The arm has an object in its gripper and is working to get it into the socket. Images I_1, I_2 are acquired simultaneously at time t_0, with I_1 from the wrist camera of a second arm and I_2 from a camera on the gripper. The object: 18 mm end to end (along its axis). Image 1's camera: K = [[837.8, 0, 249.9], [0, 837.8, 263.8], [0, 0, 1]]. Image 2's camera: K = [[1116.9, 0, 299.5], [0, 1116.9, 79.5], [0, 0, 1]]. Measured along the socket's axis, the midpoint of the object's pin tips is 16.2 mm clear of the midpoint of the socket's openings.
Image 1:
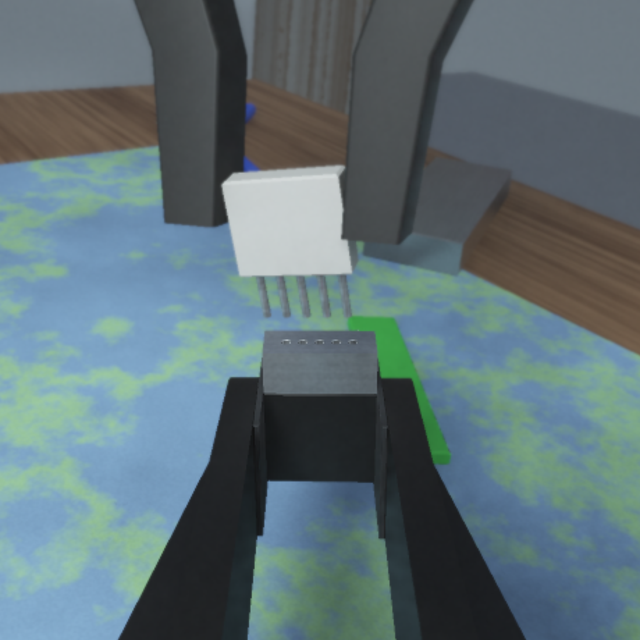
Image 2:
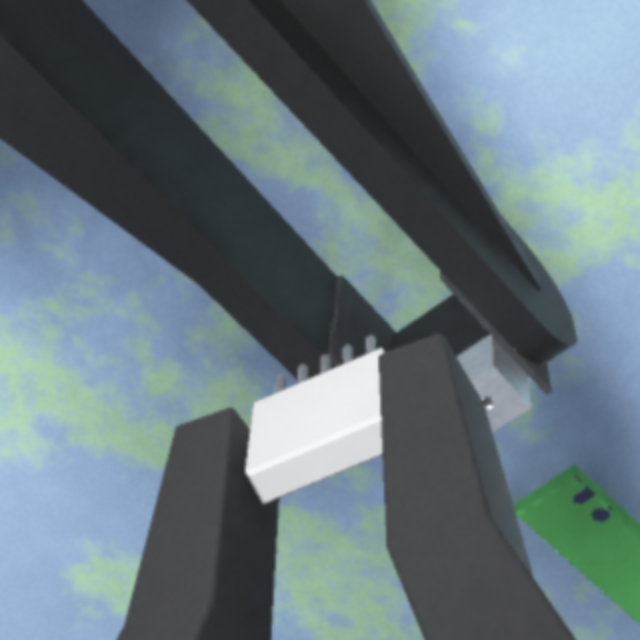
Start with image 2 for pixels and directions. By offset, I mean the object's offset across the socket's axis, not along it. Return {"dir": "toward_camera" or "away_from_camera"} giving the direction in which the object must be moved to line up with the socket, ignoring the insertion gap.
{"dir": "away_from_camera"}
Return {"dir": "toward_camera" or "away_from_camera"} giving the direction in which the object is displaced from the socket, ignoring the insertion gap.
{"dir": "toward_camera"}
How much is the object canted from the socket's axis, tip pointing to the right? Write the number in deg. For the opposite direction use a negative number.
-6
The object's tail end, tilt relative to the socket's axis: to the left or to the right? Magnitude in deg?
Right, 6°
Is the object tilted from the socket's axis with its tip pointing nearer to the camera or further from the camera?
Further
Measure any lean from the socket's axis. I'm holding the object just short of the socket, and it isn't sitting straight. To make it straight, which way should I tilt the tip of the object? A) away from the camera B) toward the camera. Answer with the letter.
B
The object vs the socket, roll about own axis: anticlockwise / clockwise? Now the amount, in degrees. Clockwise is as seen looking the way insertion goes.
Clockwise, 15°
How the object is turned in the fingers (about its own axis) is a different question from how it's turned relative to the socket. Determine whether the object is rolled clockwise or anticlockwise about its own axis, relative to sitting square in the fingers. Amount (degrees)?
0°
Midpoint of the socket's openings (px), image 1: x=319, y=341
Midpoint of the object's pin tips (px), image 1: x=306, y=316
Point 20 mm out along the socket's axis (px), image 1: x=318, y=219
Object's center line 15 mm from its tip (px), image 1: x=287, y=199
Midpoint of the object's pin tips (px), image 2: x=325, y=359
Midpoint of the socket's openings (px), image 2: x=454, y=423
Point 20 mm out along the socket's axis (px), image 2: x=453, y=541
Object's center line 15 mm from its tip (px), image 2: x=325, y=440
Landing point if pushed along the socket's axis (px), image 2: x=341, y=282
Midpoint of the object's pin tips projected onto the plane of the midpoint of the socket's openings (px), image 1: x=308, y=428
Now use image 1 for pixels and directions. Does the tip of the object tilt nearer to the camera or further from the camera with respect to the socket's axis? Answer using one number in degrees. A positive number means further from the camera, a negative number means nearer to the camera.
-1
